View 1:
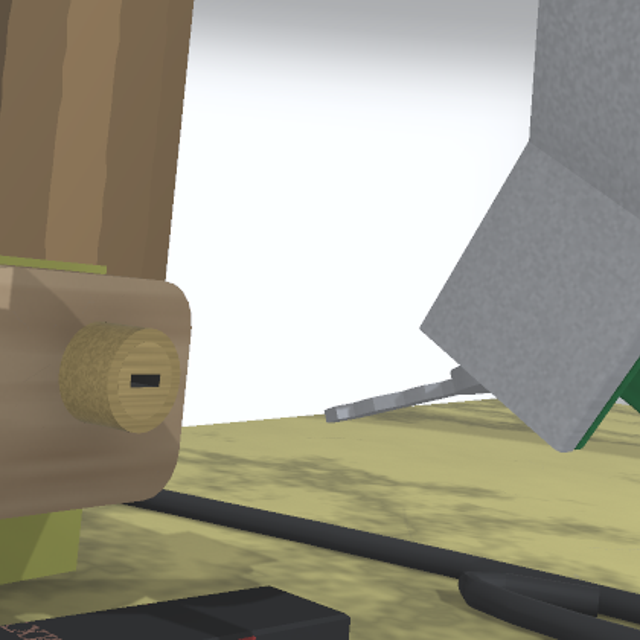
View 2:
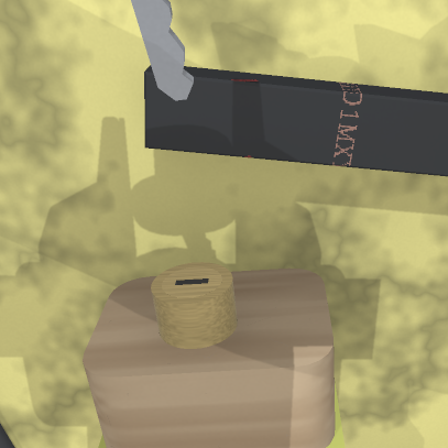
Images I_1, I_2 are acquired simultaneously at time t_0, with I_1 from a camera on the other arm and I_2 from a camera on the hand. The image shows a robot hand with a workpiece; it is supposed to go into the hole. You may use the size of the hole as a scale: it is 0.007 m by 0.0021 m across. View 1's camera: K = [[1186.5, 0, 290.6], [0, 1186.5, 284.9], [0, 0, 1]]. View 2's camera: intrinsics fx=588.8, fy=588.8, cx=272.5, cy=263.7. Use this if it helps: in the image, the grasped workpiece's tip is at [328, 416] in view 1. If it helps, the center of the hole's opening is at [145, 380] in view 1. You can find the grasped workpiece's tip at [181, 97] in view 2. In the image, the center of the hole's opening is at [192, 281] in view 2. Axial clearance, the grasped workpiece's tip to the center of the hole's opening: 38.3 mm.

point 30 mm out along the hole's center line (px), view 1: [294, 407]
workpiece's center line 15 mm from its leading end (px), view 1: [422, 394]
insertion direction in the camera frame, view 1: [-0.81, -0.08, 0.58]
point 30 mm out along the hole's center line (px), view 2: [171, 143]
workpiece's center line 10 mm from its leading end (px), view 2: [166, 45]
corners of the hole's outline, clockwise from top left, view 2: [176, 280], [209, 278], [208, 283], [174, 285]
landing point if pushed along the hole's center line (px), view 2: [206, 280]
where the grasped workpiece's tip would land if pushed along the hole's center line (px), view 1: [132, 381]

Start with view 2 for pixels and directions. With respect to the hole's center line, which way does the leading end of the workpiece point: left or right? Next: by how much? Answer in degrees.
7 degrees right

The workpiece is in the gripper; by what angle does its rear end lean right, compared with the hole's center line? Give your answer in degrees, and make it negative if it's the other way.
-7

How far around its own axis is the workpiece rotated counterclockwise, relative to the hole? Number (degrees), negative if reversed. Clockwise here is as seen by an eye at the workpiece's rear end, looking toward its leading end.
0

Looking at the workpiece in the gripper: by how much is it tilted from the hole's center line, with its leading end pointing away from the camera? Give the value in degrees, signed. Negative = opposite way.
19

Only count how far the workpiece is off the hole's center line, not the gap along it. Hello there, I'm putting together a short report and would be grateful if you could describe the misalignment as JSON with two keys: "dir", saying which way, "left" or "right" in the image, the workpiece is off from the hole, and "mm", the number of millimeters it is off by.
{"dir": "right", "mm": 3.0}

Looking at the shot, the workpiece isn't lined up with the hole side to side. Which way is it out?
Right
